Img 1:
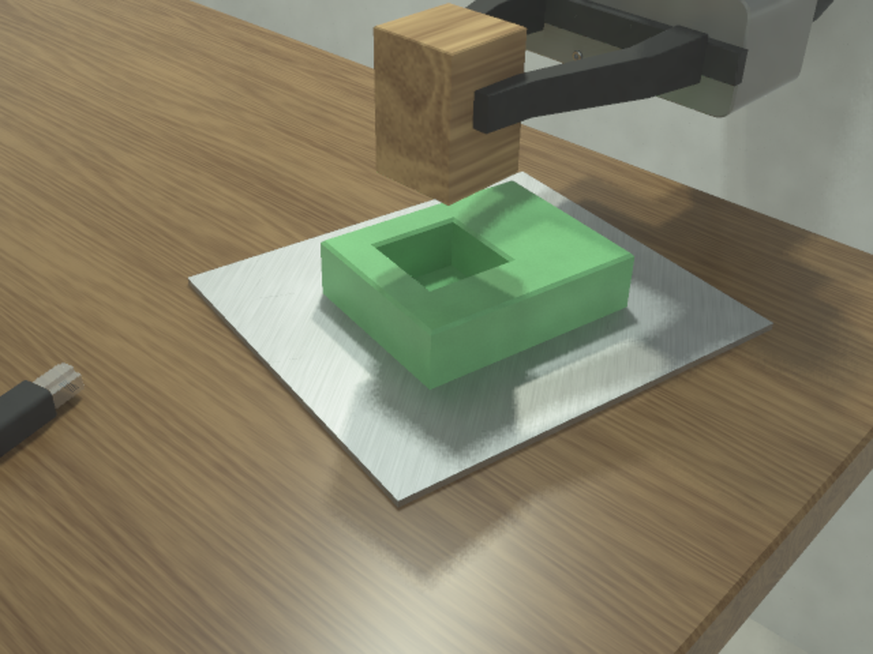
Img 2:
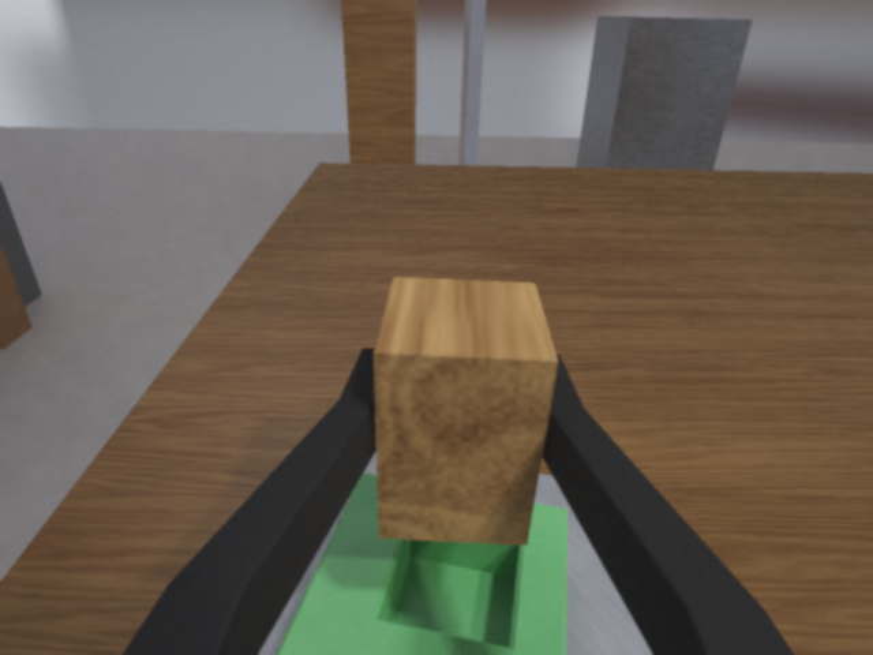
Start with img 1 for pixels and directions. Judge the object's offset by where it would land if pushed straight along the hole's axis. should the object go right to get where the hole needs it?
no
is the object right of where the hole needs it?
yes
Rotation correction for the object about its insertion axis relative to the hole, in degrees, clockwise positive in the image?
+10
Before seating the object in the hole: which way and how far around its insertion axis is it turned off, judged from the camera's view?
counterclockwise 10°
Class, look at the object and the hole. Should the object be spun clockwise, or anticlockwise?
clockwise
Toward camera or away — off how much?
2 mm toward the camera.
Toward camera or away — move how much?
2 mm away from the camera.
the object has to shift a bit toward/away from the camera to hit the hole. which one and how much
away, 2 mm
